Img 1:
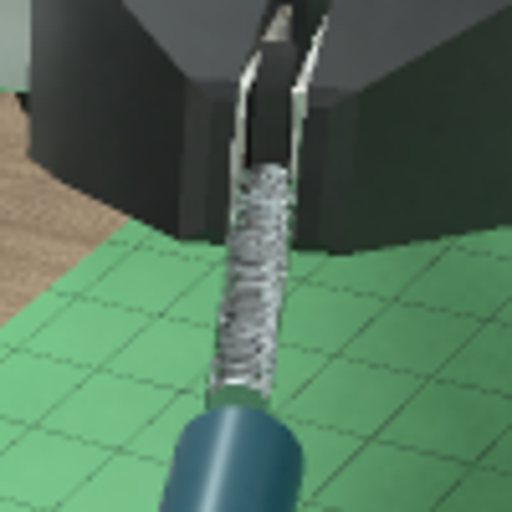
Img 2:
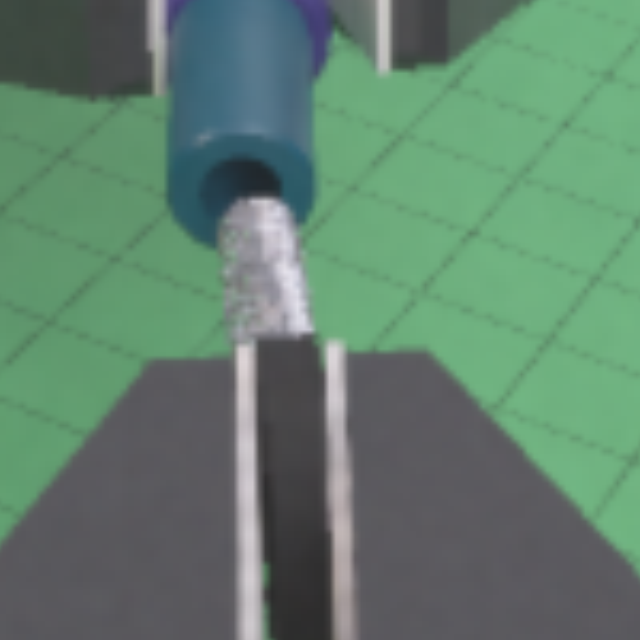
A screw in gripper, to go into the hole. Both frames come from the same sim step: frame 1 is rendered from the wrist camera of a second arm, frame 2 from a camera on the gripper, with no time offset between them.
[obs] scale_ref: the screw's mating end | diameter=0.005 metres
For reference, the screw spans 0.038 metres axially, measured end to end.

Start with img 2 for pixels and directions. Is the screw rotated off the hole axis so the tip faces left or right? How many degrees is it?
Left, 2.8 degrees
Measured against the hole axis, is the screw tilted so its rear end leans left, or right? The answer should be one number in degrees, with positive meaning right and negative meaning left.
2.8
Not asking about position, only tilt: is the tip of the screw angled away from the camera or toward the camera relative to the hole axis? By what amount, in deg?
Away, 7.1 degrees
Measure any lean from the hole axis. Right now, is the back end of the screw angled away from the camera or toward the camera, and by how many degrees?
Toward the camera, 7.1 degrees
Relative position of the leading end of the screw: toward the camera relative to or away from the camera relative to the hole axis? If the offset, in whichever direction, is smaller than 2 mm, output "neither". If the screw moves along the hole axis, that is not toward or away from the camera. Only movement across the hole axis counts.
neither
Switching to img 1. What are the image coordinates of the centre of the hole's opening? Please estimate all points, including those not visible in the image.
[240, 456]
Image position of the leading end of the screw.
[237, 406]
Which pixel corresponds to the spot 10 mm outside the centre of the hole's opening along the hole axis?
[258, 377]
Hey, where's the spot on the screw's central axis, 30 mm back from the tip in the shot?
[271, 159]
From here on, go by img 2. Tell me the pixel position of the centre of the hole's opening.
[241, 193]
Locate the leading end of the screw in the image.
[257, 233]
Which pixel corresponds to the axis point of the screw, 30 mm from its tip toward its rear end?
[291, 477]
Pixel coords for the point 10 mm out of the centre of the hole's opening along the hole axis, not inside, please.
[241, 280]
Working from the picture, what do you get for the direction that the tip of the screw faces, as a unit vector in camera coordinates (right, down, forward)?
[0.00, -0.46, 0.89]
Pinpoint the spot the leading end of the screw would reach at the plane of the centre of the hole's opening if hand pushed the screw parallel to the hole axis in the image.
[257, 186]
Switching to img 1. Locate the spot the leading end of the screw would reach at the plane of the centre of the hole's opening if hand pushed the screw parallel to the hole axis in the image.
[226, 449]
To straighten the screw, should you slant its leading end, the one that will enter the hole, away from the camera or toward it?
toward
